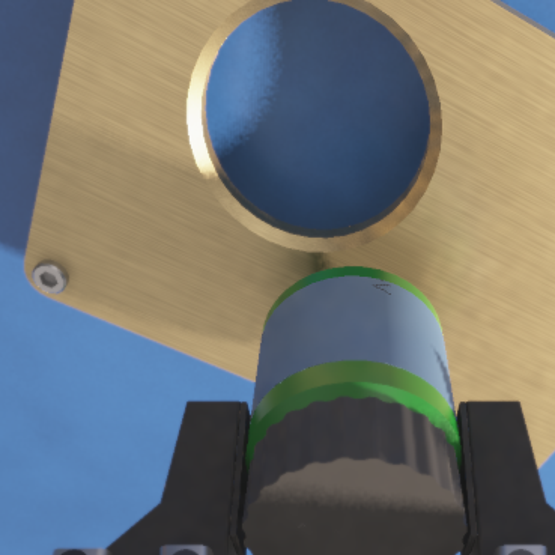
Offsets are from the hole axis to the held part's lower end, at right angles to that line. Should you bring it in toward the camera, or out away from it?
In toward the camera
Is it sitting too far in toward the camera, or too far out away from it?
Too far out away from it
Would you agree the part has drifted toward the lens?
No
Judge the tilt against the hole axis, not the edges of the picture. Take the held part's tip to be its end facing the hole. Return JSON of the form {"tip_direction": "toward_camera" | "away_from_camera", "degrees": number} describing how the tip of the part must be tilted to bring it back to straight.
{"tip_direction": "away_from_camera", "degrees": 2}
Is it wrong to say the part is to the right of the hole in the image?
No
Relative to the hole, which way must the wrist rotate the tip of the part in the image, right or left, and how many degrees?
Right, 5 degrees
